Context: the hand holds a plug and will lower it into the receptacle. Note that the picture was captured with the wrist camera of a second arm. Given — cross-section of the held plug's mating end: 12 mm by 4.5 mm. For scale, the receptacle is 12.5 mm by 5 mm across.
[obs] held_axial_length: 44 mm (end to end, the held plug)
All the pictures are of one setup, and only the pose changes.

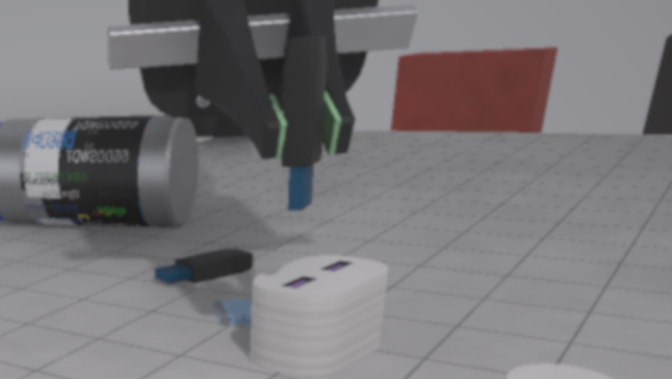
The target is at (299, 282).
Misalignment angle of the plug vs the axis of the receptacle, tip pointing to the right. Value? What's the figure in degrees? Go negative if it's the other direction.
1

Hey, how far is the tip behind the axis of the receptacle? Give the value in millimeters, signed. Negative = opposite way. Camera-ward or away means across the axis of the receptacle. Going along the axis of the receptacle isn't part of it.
-6

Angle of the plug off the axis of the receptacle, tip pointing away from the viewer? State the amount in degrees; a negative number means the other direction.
-2

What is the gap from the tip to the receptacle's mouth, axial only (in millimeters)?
24

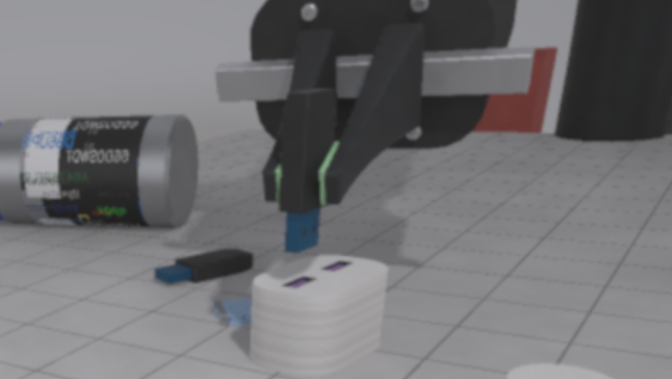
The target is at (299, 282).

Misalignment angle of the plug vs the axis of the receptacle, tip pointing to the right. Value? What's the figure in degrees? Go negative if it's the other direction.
0

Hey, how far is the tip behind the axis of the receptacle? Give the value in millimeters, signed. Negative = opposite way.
0

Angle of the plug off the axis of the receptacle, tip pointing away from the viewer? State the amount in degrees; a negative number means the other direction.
0

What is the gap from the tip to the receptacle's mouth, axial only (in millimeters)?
10

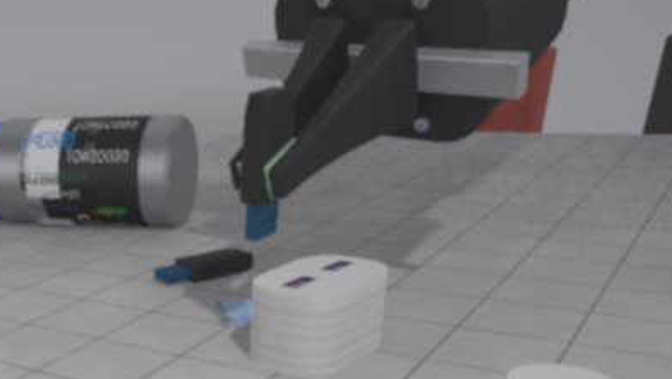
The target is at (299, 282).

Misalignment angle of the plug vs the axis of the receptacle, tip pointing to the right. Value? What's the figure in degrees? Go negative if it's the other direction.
-2

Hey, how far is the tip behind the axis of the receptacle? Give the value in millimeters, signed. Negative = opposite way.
18

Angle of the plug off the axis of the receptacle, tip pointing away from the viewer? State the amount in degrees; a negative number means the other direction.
5

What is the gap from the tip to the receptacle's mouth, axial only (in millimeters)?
10
